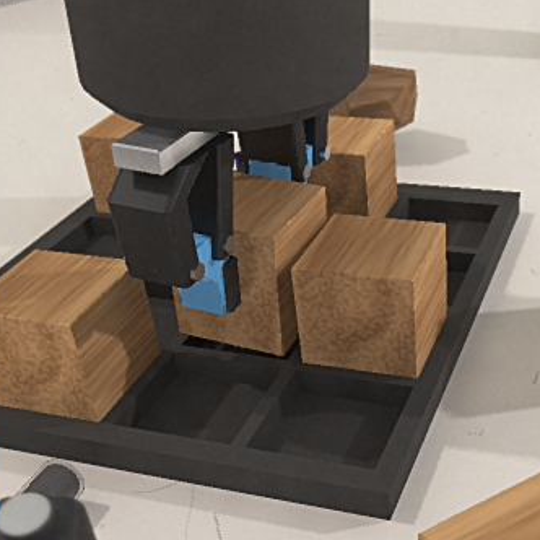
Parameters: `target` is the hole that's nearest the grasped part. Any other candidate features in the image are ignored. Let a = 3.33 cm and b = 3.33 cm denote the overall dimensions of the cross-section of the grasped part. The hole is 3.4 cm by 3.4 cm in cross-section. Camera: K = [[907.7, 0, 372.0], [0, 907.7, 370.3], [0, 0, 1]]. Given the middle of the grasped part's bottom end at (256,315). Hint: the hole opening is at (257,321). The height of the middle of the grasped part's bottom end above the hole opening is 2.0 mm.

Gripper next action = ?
Swing the grasped part's rear end 2.8 deg left, pivoting on its leading end. Twist it 3.4 deg counterclockwise, as seen from its rear end. Then slide it straight in.
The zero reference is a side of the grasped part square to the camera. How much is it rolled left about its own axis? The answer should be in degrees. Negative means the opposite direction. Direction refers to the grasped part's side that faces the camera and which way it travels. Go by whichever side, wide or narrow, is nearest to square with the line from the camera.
30.0
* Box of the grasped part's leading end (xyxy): [179, 278, 329, 357]
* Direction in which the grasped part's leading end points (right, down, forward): [0.01, 0.80, 0.60]
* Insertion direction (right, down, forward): [0.06, 0.81, 0.58]
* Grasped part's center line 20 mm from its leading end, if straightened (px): (247,256)
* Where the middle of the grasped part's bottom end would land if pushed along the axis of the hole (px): (257,321)
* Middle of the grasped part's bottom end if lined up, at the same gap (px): (256,315)
